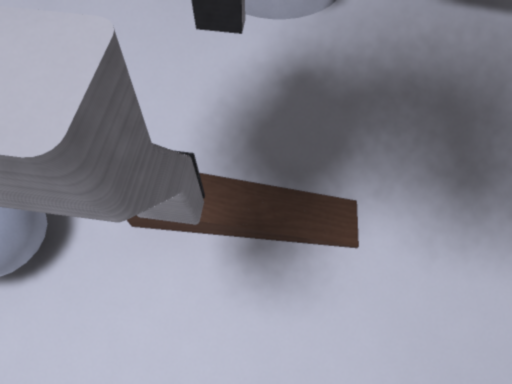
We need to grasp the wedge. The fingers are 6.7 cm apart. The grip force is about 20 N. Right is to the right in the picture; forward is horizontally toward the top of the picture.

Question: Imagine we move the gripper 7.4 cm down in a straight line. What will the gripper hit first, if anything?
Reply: Nothing
